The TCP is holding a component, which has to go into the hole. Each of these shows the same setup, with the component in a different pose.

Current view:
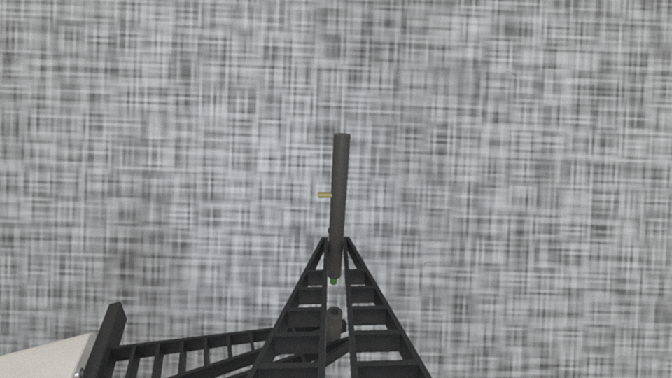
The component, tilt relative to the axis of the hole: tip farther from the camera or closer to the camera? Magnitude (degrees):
closer, 2°

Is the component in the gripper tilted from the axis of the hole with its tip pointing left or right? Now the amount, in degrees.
0°

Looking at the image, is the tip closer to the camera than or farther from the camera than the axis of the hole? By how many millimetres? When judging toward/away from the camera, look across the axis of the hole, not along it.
farther, 8.7 mm
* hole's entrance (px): [334, 311]

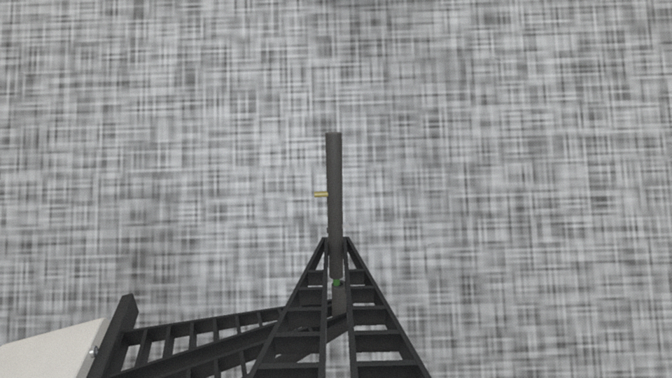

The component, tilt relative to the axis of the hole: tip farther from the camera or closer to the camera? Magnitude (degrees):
0°

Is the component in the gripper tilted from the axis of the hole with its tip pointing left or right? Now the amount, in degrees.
0°

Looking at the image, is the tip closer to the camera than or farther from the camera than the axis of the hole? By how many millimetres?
0.0 mm
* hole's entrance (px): [339, 284]

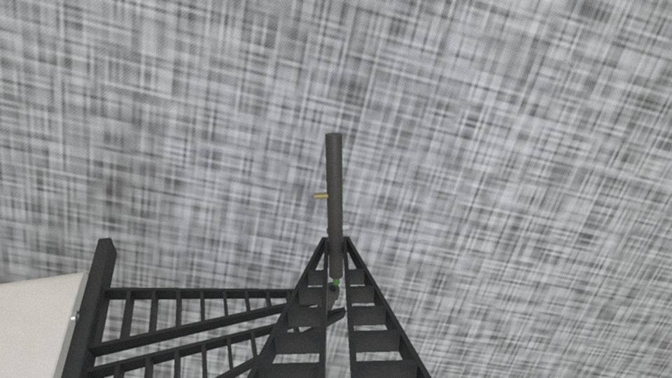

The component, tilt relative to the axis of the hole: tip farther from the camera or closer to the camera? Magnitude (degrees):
closer, 13°

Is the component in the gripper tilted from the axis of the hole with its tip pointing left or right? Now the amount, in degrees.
right, 20°

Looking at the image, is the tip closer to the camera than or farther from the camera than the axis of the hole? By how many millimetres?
farther, 1.6 mm
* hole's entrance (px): [332, 288]

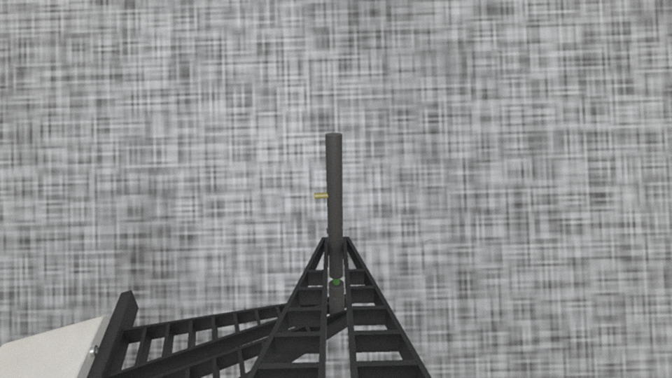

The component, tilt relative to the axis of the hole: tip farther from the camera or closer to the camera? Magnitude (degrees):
0°

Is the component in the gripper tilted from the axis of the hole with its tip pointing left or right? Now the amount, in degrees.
0°

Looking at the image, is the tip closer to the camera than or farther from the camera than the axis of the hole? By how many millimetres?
0.0 mm
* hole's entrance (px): [336, 283]

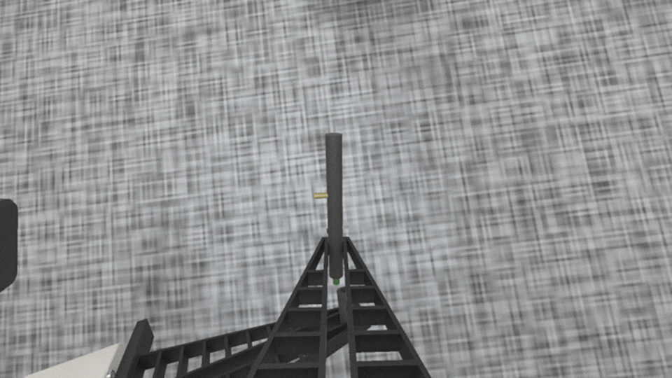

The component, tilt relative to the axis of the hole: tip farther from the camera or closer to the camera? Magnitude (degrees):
farther, 7°

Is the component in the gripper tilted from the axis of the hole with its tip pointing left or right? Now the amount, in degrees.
left, 5°

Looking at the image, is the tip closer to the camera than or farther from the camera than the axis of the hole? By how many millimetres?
farther, 0.4 mm
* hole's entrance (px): [344, 290]
